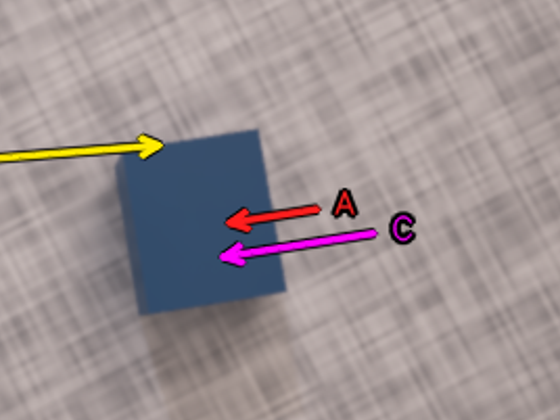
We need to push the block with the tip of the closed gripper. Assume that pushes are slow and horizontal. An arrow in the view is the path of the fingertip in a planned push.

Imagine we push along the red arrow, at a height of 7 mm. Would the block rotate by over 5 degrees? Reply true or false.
false
